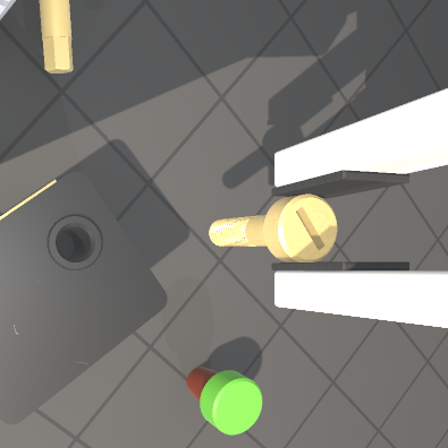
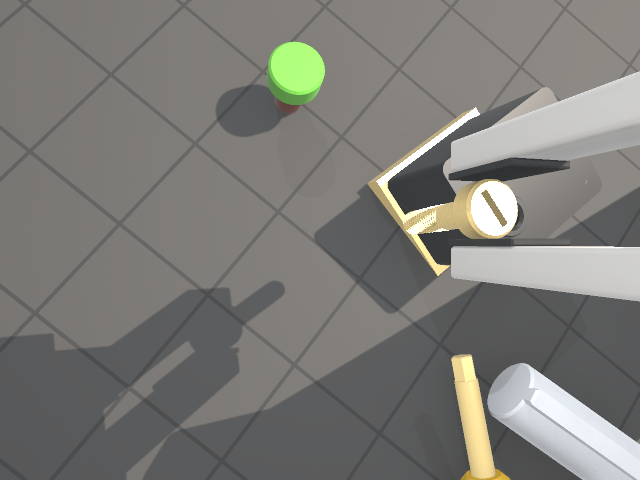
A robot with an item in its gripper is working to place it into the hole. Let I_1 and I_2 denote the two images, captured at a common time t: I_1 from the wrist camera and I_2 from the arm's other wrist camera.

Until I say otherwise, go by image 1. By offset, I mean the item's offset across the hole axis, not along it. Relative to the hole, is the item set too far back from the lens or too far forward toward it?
Too far back from the lens, 43 mm.
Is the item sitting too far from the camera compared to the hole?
Yes
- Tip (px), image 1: (220,232)
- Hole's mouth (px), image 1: (75,242)
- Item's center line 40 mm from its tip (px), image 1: (305,229)
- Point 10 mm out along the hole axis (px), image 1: (83,240)
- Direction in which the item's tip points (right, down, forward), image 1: [-0.28, -0.05, 0.96]
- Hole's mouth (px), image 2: (511,215)
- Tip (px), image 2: (412,223)
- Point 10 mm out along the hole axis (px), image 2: (531,214)
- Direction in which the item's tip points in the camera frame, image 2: [-0.28, 0.05, 0.96]
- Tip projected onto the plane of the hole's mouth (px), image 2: (407,223)
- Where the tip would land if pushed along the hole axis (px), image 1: (214,233)
